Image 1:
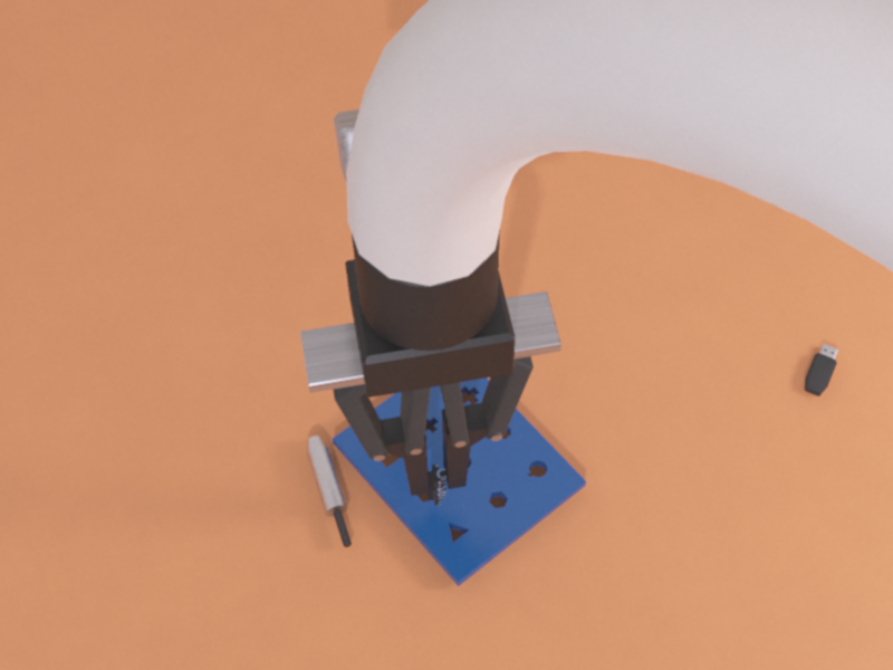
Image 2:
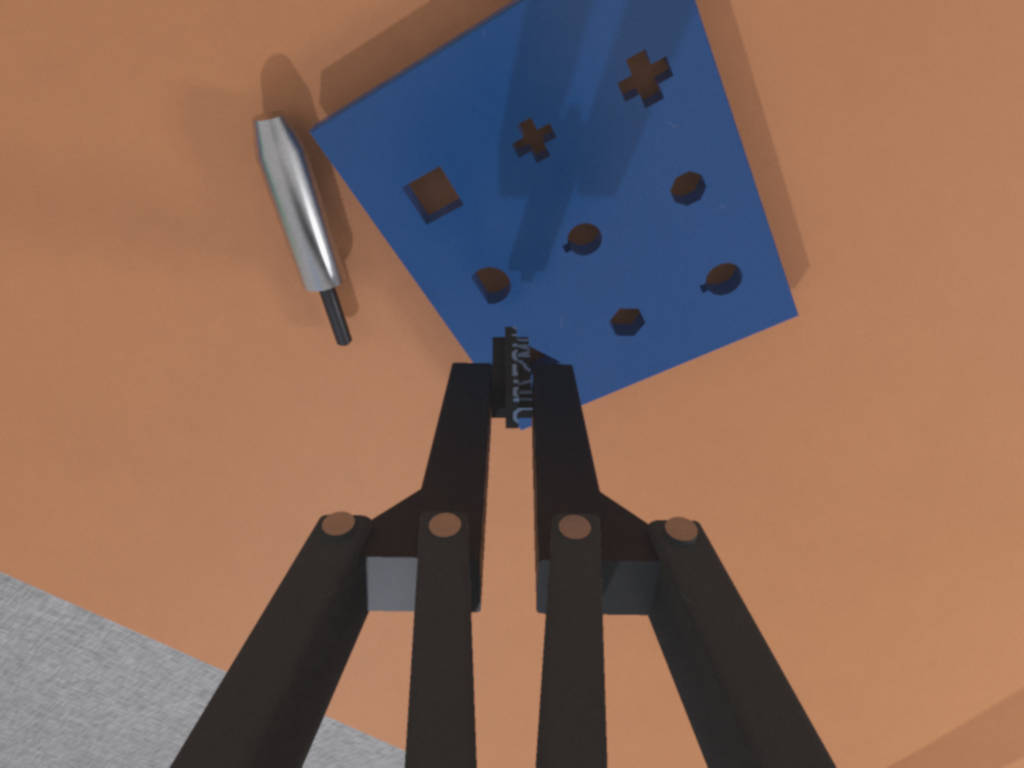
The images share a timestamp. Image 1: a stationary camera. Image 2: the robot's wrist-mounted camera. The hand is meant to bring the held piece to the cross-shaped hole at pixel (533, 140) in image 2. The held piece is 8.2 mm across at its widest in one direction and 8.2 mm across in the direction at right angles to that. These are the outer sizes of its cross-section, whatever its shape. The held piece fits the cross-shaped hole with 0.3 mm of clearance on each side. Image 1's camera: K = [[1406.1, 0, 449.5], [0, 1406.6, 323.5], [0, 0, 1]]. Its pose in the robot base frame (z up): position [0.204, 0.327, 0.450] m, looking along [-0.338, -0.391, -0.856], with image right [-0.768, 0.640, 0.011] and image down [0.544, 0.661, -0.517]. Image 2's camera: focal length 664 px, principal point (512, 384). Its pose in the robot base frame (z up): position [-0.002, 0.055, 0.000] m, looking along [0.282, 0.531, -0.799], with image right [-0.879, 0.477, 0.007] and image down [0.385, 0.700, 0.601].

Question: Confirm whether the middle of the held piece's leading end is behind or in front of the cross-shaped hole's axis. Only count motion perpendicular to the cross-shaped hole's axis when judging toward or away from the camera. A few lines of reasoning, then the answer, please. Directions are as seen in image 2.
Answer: Image 2: tip at (510, 341), cross-shaped hole at (533, 140)
Image 1: tip at (435, 496), cross-shaped hole at (429, 424)
Let g be the gap along the axis, d the offset away from image 2's camera, and s the offset to the right in image 2
s ≈ -6.9 mm
In image 2 it looks 42.2 mm out along the axis: 0.29 g + 0.95 d + 0.08 s = 42.2
In image 1 it looks -32.1 mm out along the axis: 0.45 g - 0.87 d + 0.21 s = -32.1
Solving: g = 11.9 mm, d = 41.4 mm
Final answer: Behind
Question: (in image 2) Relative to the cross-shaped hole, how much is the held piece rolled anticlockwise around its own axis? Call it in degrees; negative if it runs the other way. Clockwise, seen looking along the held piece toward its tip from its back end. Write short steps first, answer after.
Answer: Across its tip, its midline runs from (492, 341) to (528, 341)
Matched to the cross-shaped hole, that would run from (495, 348) to (526, 334)
So it's rolled about 29° clockwise
Final answer: -29
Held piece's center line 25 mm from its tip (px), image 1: (436, 473)
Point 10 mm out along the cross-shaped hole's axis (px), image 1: (429, 414)
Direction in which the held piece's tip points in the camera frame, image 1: [-0.02, 0.51, 0.86]
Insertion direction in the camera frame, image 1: [-0.01, 0.52, 0.86]
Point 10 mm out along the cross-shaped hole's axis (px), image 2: (535, 156)
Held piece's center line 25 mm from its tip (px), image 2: (512, 411)
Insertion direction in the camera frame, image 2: [-0.01, -0.60, 0.80]
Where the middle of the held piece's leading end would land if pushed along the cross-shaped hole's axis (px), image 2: (510, 316)
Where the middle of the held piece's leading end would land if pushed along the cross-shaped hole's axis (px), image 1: (435, 507)
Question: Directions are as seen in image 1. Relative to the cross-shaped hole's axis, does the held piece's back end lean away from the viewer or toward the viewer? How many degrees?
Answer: 0°
